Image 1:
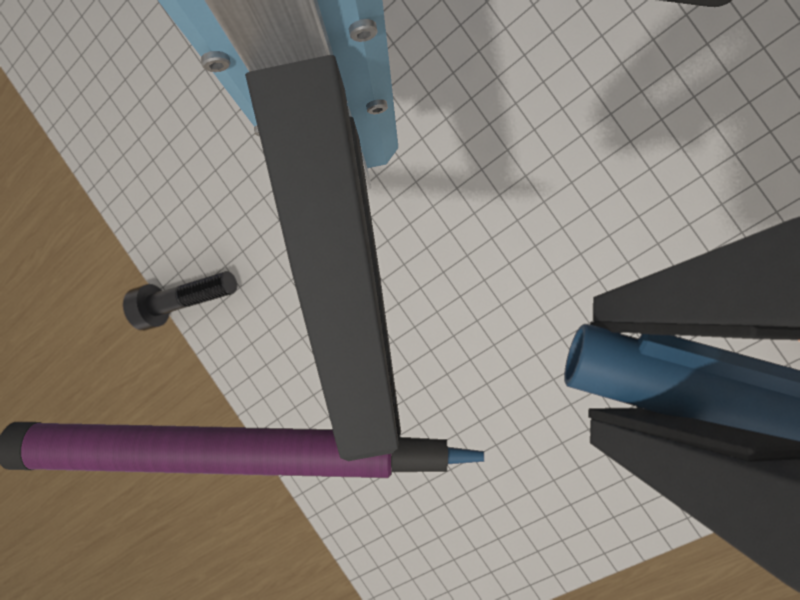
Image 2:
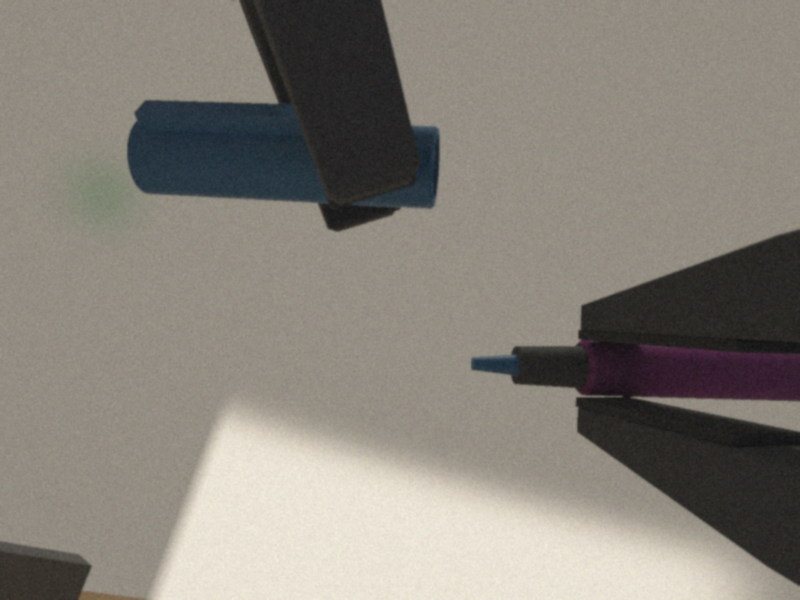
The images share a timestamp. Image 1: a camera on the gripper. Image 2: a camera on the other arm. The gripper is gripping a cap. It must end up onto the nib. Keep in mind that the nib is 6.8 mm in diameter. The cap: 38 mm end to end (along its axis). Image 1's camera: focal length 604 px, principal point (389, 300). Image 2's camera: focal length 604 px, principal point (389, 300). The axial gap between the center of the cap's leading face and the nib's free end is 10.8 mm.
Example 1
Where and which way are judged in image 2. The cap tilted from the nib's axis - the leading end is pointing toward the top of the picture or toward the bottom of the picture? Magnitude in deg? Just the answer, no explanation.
down, 1°
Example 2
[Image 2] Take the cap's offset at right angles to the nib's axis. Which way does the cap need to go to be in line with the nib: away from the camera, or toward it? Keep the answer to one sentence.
It needs to go away from the camera.
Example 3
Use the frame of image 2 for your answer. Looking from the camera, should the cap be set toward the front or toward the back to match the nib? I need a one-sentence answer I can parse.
It should be set toward the back.
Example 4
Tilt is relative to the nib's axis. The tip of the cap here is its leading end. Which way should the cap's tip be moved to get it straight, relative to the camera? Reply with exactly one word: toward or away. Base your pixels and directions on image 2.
away
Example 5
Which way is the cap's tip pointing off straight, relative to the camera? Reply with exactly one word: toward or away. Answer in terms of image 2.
toward
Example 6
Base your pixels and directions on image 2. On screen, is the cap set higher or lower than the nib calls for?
higher
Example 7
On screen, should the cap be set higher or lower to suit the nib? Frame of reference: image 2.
lower
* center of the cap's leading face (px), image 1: (574, 354)
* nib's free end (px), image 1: (484, 456)
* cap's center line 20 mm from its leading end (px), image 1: (707, 392)
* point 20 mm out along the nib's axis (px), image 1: (589, 458)
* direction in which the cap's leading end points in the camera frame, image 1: [-0.96, -0.27, 0.11]
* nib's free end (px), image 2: (472, 363)
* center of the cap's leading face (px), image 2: (436, 168)
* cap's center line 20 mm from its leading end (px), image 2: (280, 161)
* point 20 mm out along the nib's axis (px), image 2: (345, 359)
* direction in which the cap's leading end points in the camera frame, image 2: [0.99, 0.08, -0.15]
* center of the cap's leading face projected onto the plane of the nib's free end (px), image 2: (521, 174)
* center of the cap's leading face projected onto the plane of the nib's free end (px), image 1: (502, 353)
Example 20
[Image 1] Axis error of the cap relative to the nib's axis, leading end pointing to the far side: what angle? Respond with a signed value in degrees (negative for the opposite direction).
1
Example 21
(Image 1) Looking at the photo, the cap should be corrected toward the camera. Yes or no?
No
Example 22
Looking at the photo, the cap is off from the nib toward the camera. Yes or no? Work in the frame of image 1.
Yes
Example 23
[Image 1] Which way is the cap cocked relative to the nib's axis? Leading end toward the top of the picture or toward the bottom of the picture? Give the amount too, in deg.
up, 15°
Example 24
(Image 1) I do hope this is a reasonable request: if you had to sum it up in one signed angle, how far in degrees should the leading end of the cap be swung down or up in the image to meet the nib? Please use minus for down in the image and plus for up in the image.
-15°
